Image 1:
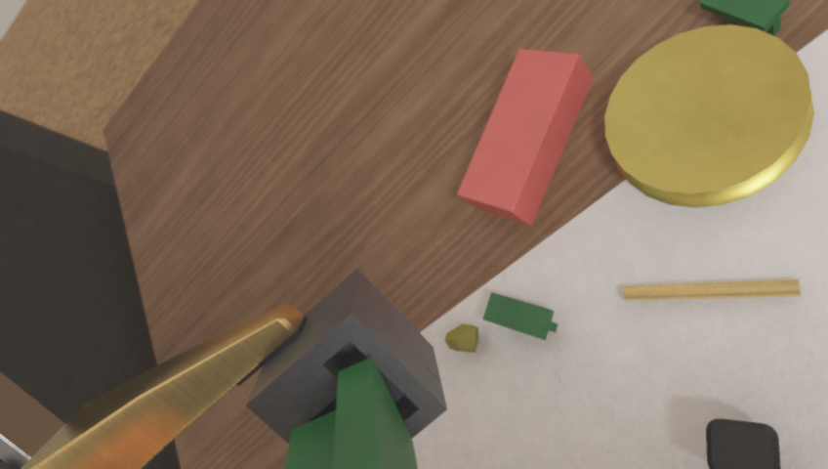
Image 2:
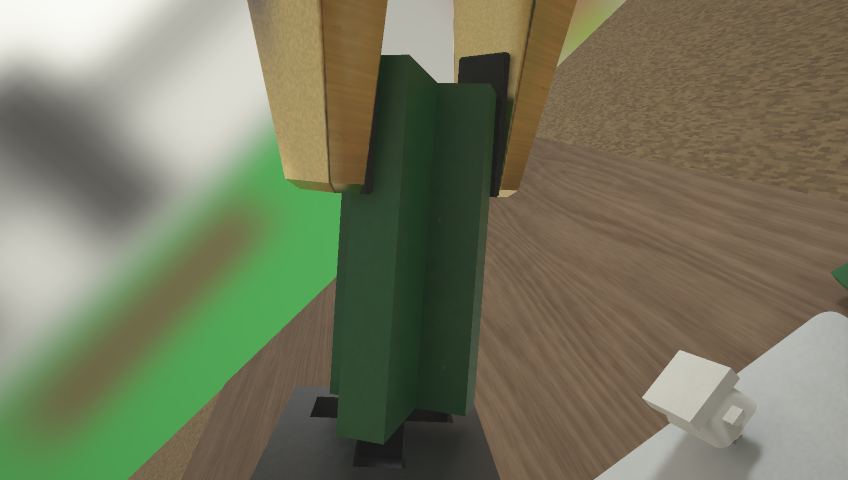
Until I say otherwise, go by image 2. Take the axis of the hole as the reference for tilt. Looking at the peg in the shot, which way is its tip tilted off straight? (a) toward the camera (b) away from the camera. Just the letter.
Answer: a

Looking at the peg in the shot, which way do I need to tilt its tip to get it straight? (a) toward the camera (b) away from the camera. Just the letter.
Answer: b

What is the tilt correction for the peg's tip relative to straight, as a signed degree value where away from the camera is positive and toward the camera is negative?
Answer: +3°

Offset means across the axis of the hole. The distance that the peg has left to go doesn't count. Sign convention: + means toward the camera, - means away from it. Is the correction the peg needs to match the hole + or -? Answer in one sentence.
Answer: The correction is -.

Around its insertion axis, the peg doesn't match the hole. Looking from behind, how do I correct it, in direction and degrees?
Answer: Counter-clockwise by 19°

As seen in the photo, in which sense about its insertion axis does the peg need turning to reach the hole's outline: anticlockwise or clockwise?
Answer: anticlockwise

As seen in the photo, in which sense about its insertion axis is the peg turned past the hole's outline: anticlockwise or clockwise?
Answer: clockwise

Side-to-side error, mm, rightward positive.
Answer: 0.7 mm
